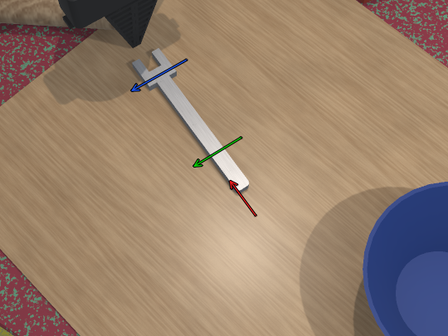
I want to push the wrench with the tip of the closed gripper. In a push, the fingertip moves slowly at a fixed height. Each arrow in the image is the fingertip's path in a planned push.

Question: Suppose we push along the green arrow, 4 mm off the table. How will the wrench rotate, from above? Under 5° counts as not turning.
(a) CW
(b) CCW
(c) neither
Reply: a
